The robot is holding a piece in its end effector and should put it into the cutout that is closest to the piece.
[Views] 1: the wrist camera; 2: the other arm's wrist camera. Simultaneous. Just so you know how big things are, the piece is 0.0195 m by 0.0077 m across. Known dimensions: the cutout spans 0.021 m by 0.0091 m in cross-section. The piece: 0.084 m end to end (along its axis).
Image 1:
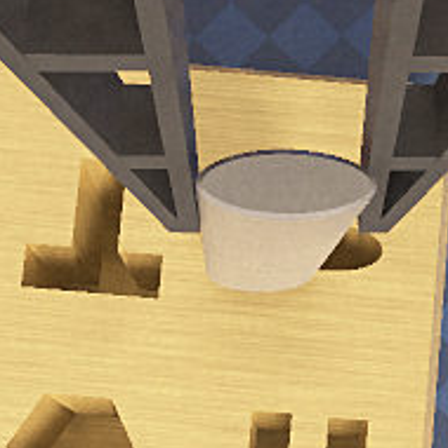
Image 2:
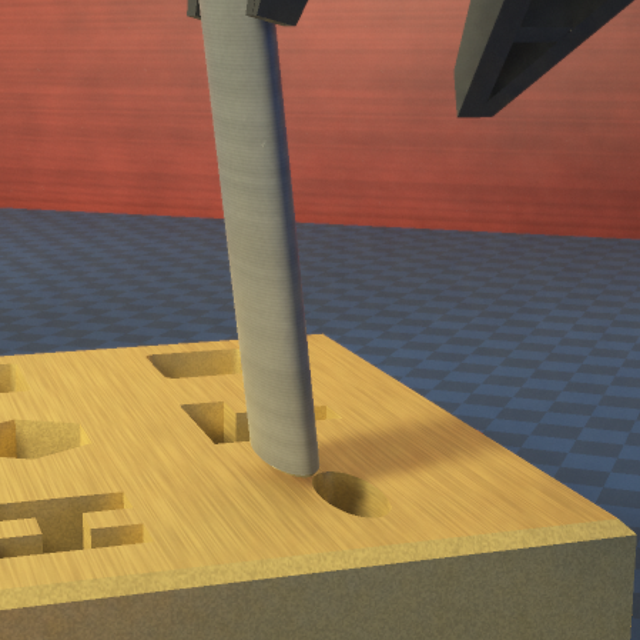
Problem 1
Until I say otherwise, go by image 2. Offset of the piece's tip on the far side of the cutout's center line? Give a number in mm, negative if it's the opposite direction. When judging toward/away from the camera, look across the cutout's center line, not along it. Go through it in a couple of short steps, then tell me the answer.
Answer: Image 2: tip at x=284, y=456, cutout at x=350, y=493
Image 1: tip at x=260, y=271, cutout at x=325, y=246
Let g be the gap along the axis, d the offset away from image 2's camera, and s the offset to the right in image 2
s ≈ -9.7 mm
In image 2 it looks 5.4 mm out along the axis: 0.95 g + 0.33 d + 0.01 s = 5.4
In image 1 it looks -11.1 mm across the axis (right is positive): -0.96 d + 0.3 s = -11.1
Solving: g = 2.8 mm, d = 8.5 mm
Answer: 8.5
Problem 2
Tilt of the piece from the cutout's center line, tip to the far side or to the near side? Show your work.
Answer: If it were straight, the piece would be seen about 72° from end-on
It's seen about 67° from end-on
Its rear end leans 72 - 67 = 5° to the near side, so its tip points to the far side
Answer: far side
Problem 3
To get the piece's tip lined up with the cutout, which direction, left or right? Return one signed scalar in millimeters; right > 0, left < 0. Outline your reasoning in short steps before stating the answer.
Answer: Tip at x=284, y=456, cutout at x=350, y=493
Gap along the axis ≈ 2.8 mm
Pushed straight in, it lands at x=284, y=474
Its miss has a component of 65.9 px left
Scale that way ≈ 6.79 px/mm
Offset = 65.9 / 6.79 = 9.7 mm
Answer: 9.7
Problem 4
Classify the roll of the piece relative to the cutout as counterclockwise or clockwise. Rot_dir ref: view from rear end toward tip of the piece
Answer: counterclockwise
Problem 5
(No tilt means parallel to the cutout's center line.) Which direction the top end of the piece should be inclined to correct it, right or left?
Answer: It should be inclined to the right.
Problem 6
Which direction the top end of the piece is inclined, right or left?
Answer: It is inclined to the left.
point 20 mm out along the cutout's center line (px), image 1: x=329, y=214
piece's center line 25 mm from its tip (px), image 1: x=265, y=253
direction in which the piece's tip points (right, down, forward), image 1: [-0.07, -0.02, 1.00]
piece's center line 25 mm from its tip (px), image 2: x=267, y=297
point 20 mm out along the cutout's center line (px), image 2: x=352, y=358
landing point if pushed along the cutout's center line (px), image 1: x=260, y=274
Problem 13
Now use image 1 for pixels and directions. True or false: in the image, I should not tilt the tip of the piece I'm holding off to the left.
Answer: True
